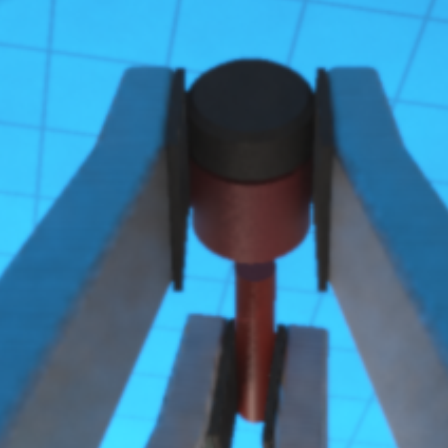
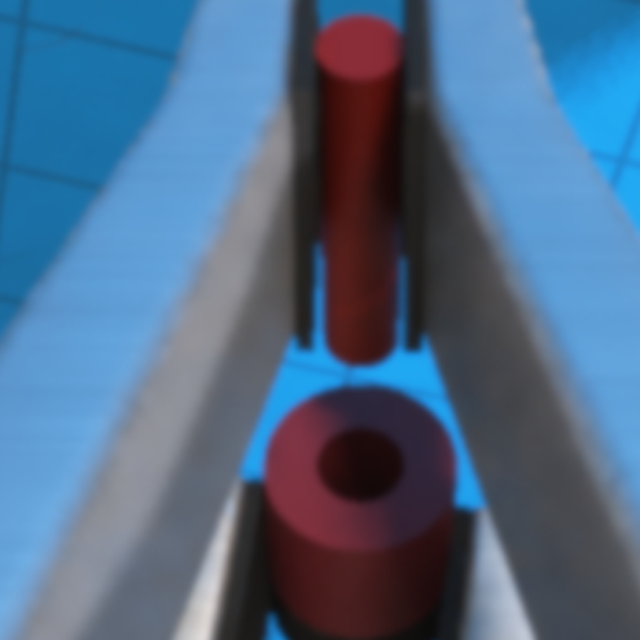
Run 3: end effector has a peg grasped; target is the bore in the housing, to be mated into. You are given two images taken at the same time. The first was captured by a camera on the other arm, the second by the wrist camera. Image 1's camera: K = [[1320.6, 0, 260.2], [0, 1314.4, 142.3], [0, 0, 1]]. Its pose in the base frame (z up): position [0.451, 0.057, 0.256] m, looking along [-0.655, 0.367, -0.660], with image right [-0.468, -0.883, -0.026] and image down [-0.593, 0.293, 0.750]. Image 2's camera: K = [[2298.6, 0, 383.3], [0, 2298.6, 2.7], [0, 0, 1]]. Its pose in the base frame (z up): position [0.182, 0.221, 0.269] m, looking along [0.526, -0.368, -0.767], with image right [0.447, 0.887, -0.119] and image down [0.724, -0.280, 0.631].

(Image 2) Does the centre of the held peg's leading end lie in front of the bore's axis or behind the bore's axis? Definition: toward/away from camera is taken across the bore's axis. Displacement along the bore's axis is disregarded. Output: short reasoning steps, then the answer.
Image 2: leading end at (361,336), bore at (360,464)
Image 1: leading end at (255,265), bore at (251,219)
Let g be the gap along the axis, d the offset away from image 2's camera, and s the offset to the right in image 2
s ≈ 0.1 mm
In image 2 it looks 10.8 mm out along the axis: 0.54 g + 0.84 d = 10.8
In image 1 it looks 7.2 mm out along the axis: 0.7 g - 0.71 d - 0.12 s = 7.2
Solving: g = 14.1 mm, d = 3.8 mm
=> Behind
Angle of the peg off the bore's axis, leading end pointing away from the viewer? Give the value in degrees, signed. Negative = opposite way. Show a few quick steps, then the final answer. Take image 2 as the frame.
If it were straight, the peg would be seen about 36° from end-on
It's seen about 36° from end-on
Its rear end leans 36 - 36 = 0°
=> 0
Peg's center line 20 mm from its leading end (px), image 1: (255,347)
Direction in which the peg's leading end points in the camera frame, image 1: [0.00, -0.74, -0.67]
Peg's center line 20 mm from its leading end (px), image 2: (360,188)
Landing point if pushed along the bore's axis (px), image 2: (361,429)
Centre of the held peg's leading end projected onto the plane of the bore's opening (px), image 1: (255,201)
